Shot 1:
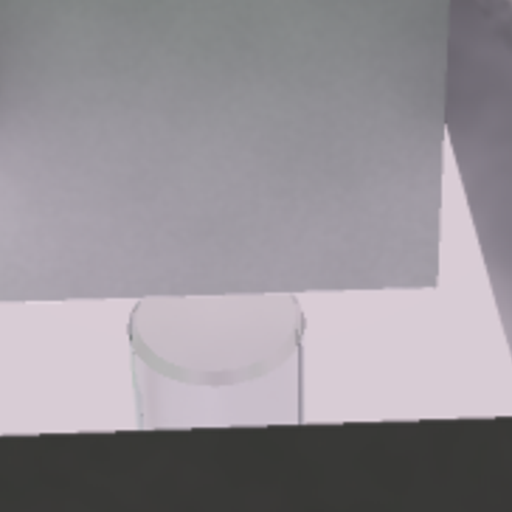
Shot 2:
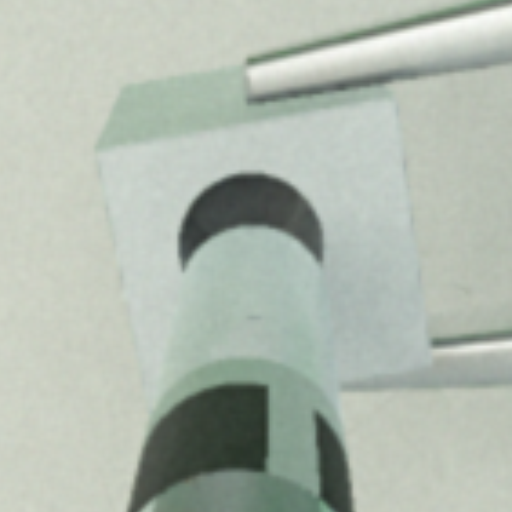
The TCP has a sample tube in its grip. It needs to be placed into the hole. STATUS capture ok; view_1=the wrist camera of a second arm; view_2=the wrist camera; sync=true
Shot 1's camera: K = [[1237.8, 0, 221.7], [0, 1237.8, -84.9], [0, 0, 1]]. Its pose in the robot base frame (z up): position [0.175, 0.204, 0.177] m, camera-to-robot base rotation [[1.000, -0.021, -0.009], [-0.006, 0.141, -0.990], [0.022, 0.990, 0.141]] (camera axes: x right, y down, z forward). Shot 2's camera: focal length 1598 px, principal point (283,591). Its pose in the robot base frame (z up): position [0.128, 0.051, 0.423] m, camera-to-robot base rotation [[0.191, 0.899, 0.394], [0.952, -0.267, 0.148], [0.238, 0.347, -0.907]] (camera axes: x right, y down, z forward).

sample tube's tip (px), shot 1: (216,314)
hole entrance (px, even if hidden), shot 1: (184,160)
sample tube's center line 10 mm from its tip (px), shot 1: (219,391)
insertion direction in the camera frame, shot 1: [-0.02, -0.94, -0.33]
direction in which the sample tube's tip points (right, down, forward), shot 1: [-0.03, -0.93, -0.38]
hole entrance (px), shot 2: (251,247)
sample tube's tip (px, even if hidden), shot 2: (253,299)
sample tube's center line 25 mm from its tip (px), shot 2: (250,356)
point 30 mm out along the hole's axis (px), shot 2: (258,298)
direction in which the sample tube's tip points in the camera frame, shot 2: [0.00, -0.41, 0.91]
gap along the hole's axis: 18.3 mm
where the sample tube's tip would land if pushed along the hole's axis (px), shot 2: (249,267)
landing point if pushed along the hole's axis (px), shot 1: (211,156)
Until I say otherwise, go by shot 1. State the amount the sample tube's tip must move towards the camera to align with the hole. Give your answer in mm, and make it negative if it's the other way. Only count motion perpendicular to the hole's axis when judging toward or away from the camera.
0.7
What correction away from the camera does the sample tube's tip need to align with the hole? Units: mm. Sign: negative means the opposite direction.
-0.7
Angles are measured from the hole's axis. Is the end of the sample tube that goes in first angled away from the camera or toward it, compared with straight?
toward
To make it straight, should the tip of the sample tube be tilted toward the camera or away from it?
The tip should be tilted 2.6° away from the camera.
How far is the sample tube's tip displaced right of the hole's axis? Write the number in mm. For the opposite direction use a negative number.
2.7
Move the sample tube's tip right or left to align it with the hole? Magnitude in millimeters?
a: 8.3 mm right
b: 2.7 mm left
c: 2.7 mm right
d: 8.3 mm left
b
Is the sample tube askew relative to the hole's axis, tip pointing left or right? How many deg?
0.7 degrees left
